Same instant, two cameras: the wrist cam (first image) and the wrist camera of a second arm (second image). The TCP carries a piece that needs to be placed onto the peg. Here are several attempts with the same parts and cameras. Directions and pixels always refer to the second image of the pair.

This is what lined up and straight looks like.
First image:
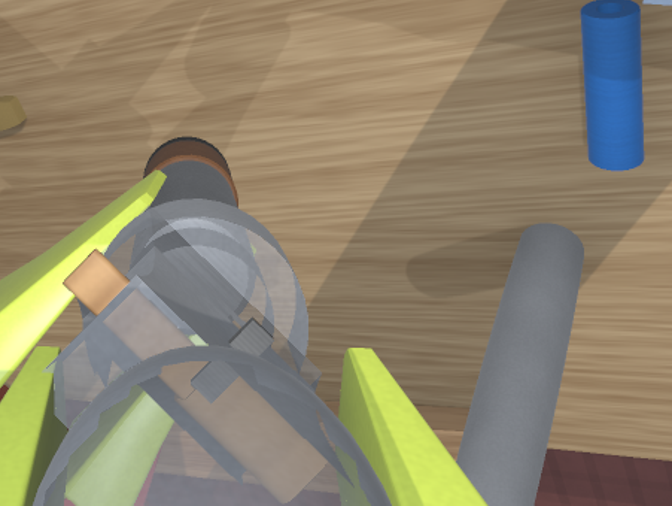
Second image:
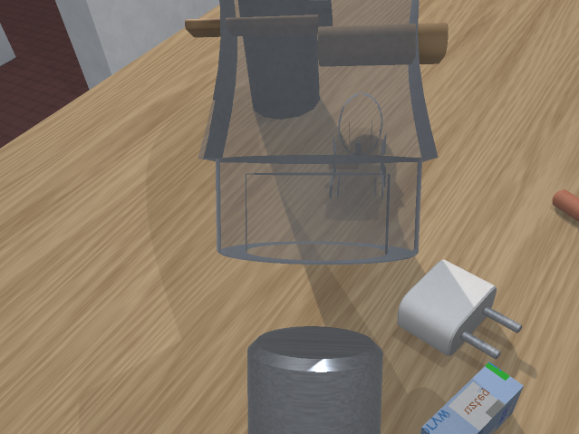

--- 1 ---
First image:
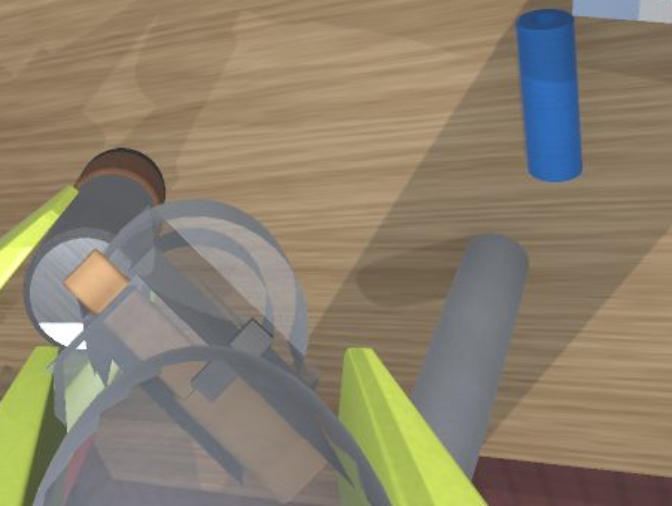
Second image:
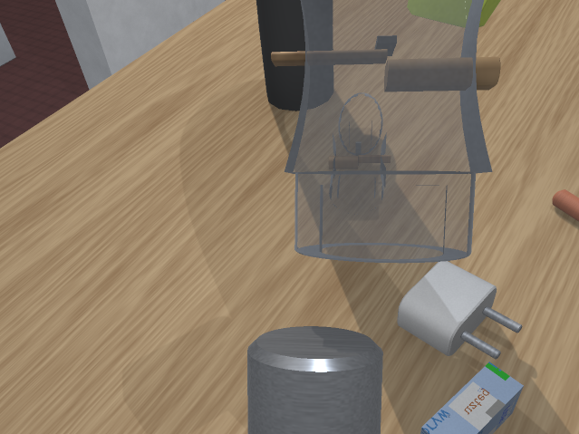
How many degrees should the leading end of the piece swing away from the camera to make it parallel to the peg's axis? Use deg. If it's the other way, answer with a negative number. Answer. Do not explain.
0
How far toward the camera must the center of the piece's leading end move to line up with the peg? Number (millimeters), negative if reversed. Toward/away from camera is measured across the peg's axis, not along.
+15
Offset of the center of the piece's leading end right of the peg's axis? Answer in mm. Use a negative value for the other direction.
+11
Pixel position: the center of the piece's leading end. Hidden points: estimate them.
(380, 251)
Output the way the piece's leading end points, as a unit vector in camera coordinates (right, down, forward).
[0.00, 0.99, 0.15]
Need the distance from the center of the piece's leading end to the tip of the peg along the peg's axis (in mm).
13 mm

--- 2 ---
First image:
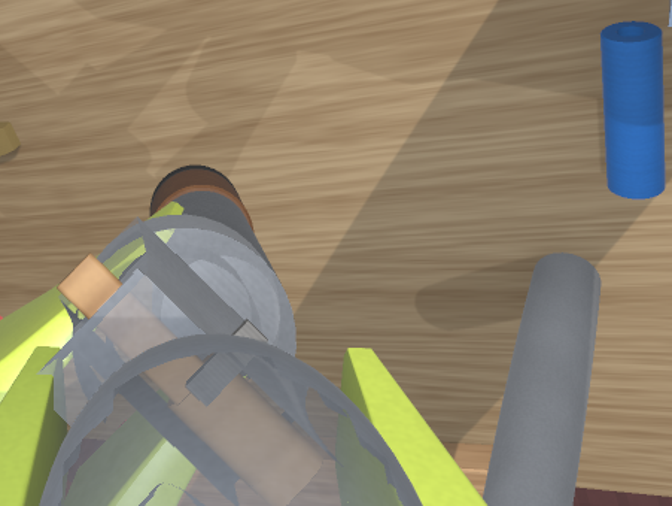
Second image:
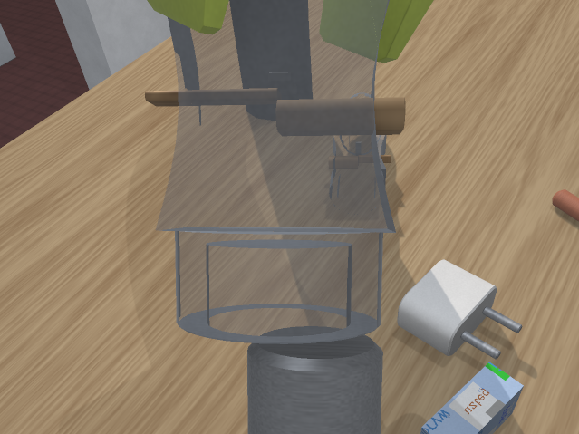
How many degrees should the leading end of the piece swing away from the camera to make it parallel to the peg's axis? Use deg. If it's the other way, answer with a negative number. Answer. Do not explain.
+3
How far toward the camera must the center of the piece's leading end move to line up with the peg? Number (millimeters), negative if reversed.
-3
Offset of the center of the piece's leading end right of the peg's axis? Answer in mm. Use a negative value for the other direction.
-6
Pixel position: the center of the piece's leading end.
(278, 320)
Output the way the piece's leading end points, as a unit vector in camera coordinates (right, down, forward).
[0.00, 0.99, 0.11]
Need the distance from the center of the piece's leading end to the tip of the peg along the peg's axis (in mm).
4 mm

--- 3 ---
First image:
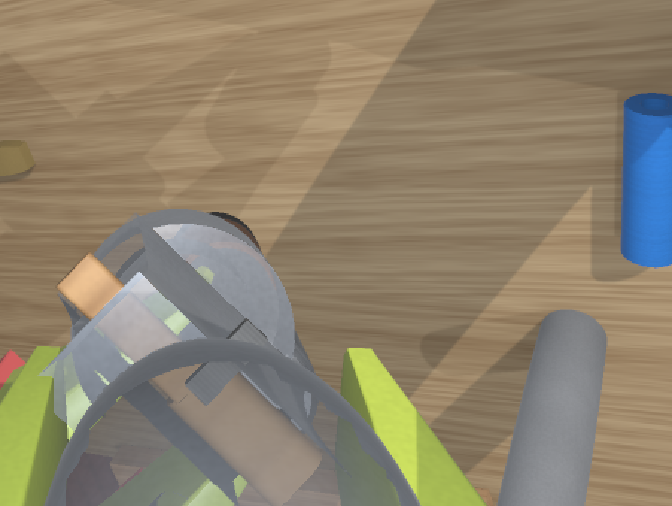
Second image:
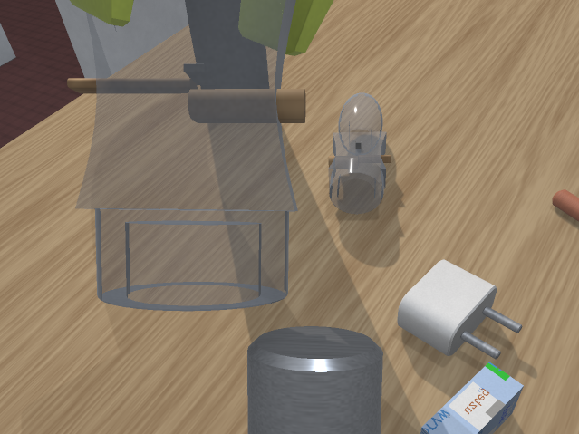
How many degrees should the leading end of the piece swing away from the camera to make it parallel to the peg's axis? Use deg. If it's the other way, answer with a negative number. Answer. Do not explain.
+2
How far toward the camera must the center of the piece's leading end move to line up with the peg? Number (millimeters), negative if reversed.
+5
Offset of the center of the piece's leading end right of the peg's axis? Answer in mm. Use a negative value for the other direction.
-20
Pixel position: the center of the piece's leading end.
(194, 294)
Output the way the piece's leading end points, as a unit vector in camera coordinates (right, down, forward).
[-0.01, 0.99, 0.12]
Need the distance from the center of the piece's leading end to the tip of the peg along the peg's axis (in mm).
7 mm

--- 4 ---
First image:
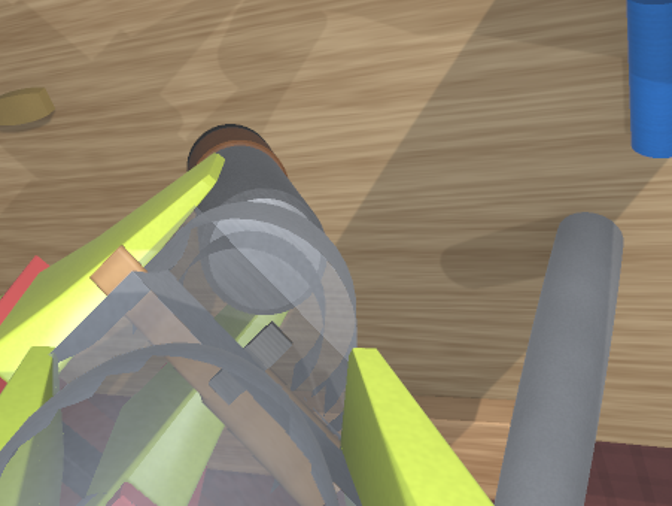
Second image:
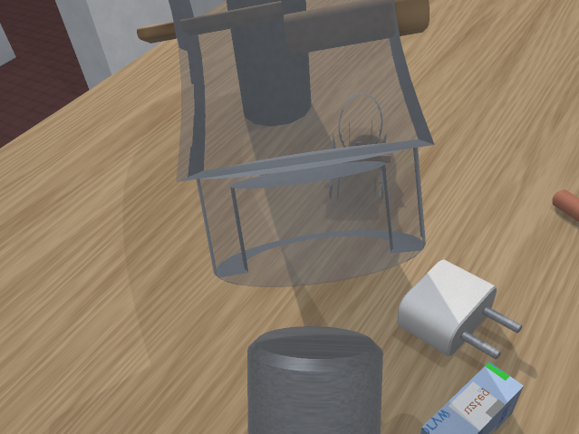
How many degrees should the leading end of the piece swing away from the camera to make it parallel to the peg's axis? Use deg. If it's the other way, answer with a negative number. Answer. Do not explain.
-7
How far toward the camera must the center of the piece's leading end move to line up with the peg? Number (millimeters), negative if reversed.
-5
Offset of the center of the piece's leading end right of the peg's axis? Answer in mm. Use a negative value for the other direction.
0
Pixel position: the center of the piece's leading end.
(317, 254)
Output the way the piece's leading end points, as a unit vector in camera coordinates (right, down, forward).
[0.15, 0.96, 0.26]
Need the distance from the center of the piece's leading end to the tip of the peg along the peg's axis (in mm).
15 mm
